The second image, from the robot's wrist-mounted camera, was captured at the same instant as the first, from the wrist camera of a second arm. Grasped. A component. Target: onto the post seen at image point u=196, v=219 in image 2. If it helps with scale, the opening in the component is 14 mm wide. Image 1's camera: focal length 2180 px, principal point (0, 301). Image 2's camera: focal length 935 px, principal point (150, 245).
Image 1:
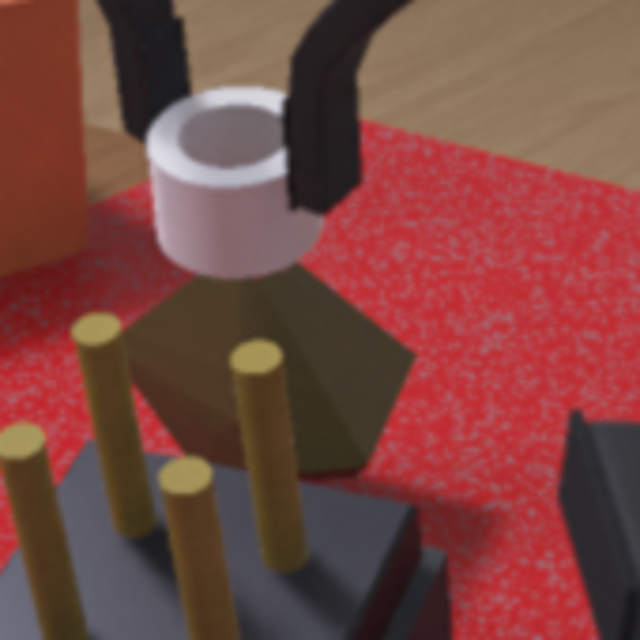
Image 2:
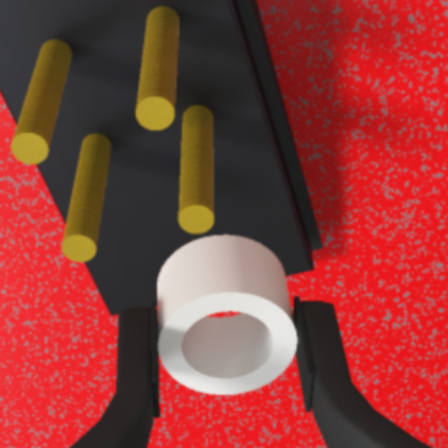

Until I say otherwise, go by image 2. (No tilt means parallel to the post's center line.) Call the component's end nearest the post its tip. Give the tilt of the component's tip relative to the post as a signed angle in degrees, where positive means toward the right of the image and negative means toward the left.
-3.0°

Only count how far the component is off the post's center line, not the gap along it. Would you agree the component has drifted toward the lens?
Yes

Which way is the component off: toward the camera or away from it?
Toward the camera, 12.7 mm.

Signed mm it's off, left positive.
-4.5 mm

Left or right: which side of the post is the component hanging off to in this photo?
right
